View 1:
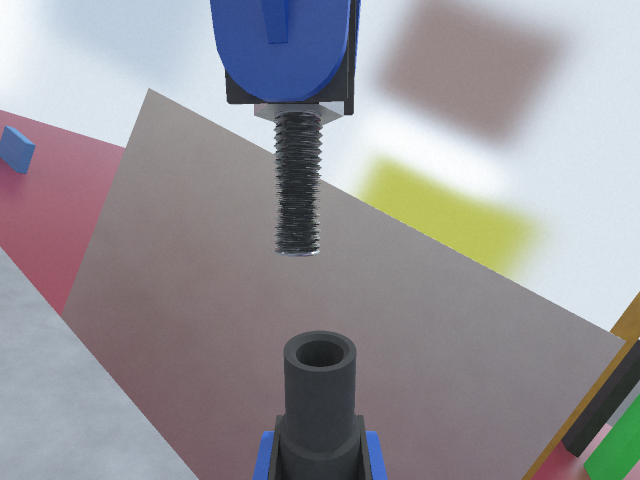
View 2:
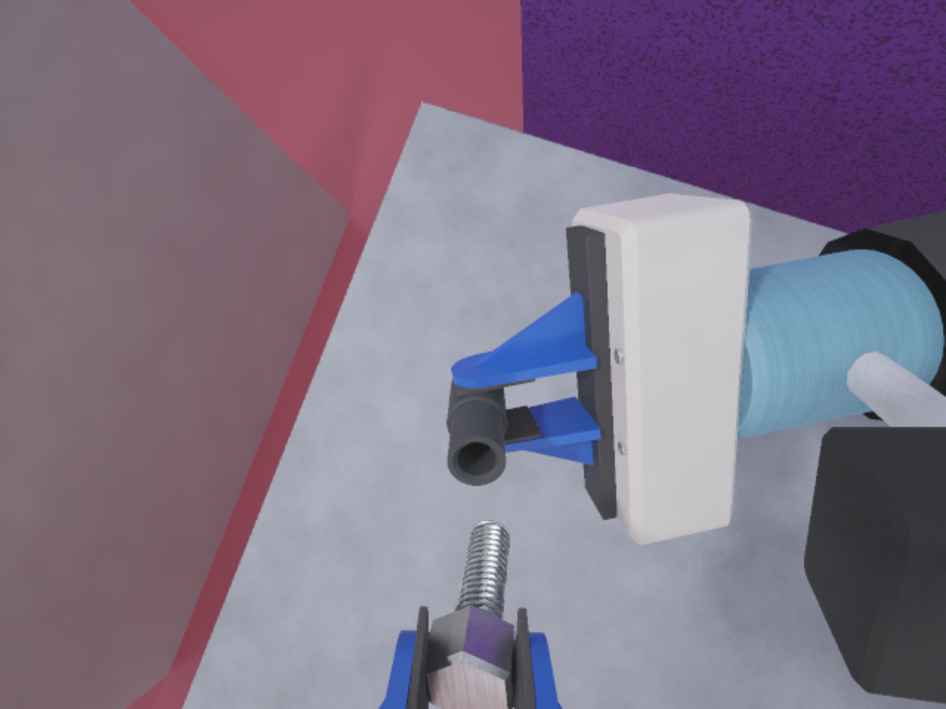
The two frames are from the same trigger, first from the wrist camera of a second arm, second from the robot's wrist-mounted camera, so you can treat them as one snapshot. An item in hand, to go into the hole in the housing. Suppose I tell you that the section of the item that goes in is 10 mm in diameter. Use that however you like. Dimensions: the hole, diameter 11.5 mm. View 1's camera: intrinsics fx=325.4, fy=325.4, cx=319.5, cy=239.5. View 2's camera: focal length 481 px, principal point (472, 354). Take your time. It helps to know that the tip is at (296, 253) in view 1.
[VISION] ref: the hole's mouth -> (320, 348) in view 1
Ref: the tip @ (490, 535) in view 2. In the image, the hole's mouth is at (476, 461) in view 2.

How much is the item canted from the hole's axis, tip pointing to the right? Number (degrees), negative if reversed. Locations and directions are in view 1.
-1
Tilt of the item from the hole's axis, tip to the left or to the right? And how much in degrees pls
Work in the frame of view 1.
1 degree left
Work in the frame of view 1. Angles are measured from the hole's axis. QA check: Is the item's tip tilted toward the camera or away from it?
The tip is tilted 7° toward the camera.
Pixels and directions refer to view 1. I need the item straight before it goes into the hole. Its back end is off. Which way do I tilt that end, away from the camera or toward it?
Toward the camera.
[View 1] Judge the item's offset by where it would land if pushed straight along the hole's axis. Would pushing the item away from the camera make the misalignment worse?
No
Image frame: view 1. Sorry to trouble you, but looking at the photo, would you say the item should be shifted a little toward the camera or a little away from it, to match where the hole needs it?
away
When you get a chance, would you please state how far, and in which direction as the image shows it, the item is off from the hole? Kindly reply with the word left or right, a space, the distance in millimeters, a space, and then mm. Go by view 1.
left 4.9 mm
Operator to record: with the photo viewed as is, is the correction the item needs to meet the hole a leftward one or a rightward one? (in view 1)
Rightward
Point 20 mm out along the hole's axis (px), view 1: (320, 268)
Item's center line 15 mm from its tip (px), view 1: (297, 180)
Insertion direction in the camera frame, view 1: [0.00, 0.97, 0.24]
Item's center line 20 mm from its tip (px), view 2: (480, 605)
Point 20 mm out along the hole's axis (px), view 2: (476, 509)
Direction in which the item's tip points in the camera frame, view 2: [0.14, -0.38, 0.91]
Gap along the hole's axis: 24.3 mm
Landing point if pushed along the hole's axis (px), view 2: (488, 474)
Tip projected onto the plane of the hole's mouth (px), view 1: (298, 356)
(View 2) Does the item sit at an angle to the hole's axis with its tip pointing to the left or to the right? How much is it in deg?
7 degrees right
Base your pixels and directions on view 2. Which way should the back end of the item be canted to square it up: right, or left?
It should be canted right.
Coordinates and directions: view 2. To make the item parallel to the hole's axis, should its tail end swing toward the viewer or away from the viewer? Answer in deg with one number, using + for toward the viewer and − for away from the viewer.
0
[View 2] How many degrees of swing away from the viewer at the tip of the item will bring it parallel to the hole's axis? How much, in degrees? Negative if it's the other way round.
0
